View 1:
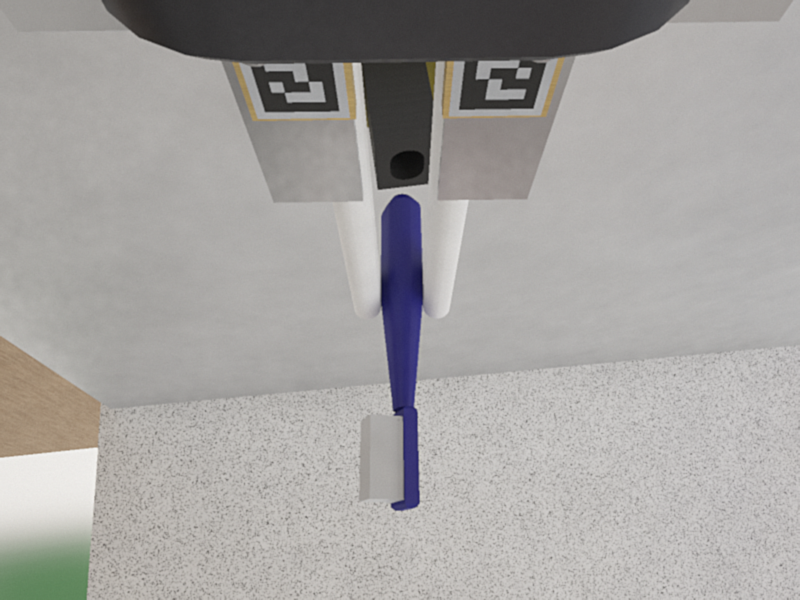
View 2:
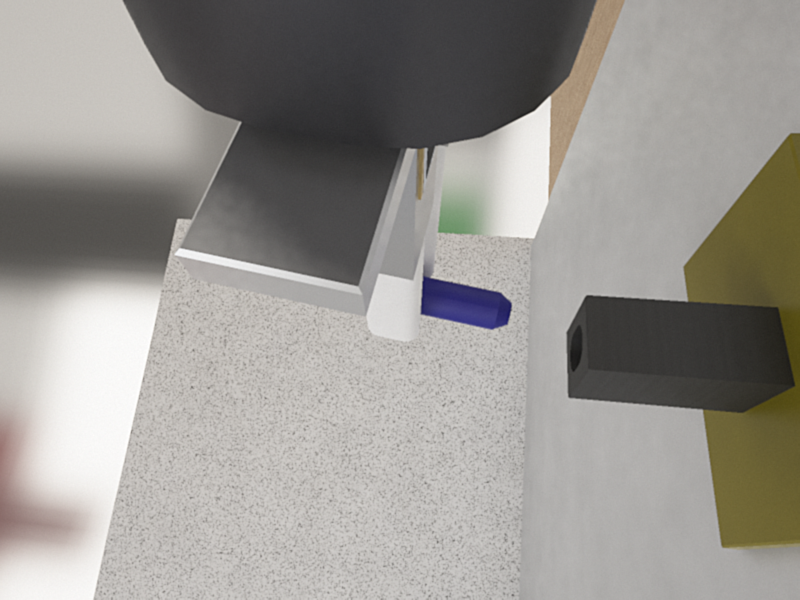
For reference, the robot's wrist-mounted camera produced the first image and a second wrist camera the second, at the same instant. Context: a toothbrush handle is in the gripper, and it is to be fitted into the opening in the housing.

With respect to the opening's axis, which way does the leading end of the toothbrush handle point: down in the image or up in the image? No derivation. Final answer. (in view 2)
Down

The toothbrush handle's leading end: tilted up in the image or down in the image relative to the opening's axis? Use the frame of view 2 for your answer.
Down

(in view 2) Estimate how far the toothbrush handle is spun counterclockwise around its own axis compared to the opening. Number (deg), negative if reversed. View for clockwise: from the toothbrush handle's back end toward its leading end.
-21

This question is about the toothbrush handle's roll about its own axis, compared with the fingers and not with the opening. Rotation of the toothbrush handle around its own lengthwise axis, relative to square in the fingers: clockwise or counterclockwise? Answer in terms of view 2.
Clockwise

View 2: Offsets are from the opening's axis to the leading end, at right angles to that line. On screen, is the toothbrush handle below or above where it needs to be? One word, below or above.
above

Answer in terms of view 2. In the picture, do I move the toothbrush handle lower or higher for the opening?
Move it lower in the picture.

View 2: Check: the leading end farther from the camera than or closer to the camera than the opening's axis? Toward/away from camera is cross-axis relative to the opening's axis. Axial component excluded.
Closer

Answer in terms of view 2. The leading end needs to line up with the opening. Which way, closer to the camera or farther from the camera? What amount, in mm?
7.2 mm farther

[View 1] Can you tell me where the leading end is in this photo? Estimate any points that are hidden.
[400, 202]

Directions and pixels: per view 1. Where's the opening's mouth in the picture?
[407, 165]

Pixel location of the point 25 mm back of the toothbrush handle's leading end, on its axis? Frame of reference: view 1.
[401, 267]

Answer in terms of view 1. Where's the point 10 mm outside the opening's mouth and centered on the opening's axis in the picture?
[411, 188]

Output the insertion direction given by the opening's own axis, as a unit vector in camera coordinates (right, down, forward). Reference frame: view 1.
[-0.14, -0.92, 0.37]

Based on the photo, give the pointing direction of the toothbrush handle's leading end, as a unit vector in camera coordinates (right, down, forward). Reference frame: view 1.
[-0.01, -0.90, 0.43]

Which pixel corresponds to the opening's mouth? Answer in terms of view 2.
[576, 348]

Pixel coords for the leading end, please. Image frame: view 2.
[509, 314]

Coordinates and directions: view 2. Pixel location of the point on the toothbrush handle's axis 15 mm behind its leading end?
[460, 303]

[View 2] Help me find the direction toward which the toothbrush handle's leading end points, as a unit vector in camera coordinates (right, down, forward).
[0.97, 0.21, -0.11]

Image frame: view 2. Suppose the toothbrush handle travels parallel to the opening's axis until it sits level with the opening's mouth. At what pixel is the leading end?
[582, 319]

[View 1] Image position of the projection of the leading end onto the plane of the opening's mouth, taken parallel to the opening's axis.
[392, 149]

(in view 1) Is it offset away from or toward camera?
Toward

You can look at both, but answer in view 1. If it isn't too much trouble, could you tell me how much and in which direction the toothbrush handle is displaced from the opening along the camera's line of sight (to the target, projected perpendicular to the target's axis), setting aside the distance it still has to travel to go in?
10.7 mm toward the camera
